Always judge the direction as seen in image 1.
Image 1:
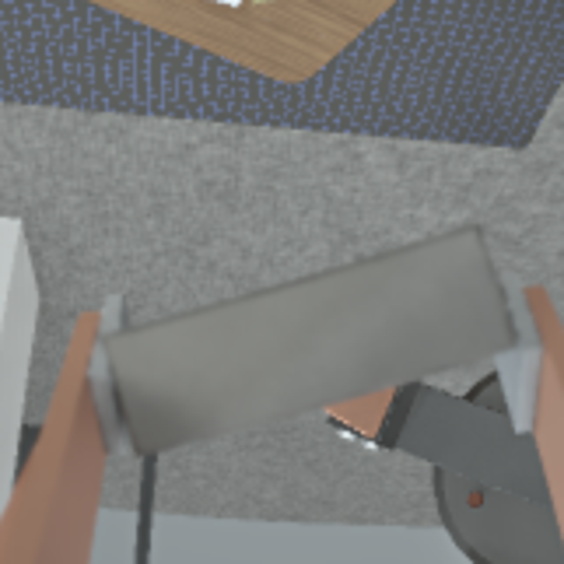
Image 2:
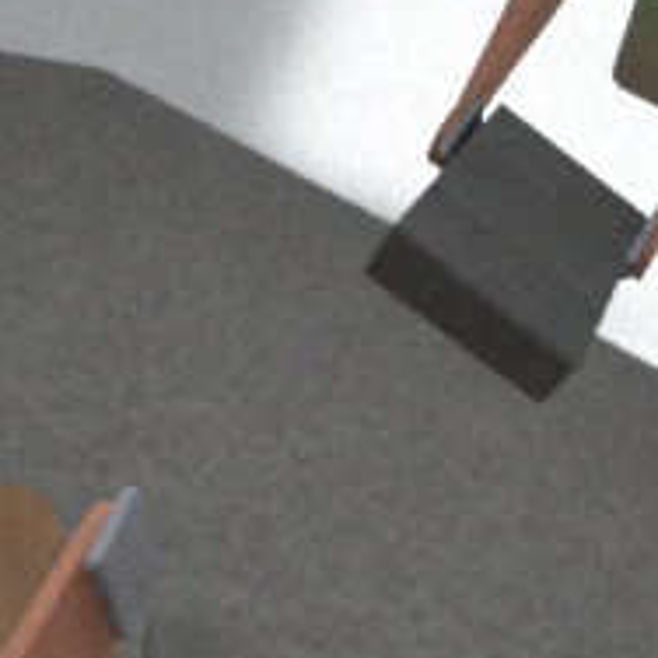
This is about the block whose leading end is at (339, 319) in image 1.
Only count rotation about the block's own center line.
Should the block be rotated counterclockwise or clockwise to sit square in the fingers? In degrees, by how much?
14 degrees clockwise

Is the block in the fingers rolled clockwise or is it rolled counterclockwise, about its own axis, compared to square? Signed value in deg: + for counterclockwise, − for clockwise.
14
